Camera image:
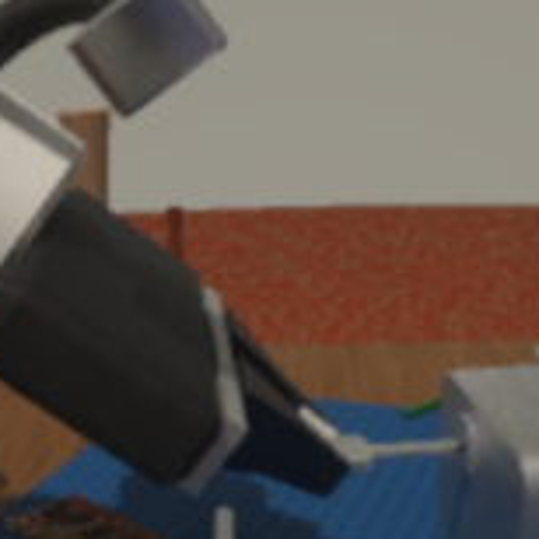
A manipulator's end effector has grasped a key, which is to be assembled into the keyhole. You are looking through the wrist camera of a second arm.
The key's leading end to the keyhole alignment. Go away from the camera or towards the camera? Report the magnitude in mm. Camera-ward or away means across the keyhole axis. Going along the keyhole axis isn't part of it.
Unclear from this view: probably between 5.0 mm towards and 13.0 mm away. A closer look or another angle would help.
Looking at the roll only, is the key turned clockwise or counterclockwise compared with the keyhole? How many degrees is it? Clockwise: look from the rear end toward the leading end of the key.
Hard to tell from this view: probably between 46 deg clockwise and 15 deg counterclockwise. I'd look again from closer, or from another side.
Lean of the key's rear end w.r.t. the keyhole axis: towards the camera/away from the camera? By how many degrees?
Hard to tell from this view: probably between 15 deg towards and 13 deg away. A closer look or another angle would help.
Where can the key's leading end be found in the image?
(460, 444)
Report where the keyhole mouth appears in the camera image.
(461, 444)
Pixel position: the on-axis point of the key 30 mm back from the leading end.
(367, 451)
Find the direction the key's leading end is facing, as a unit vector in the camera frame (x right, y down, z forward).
[0.99, -0.07, 0.12]
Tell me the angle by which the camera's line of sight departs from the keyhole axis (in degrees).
75 deg
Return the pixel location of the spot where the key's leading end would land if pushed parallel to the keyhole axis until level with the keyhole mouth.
(461, 444)
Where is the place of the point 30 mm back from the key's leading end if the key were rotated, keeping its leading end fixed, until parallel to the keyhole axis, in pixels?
(367, 452)
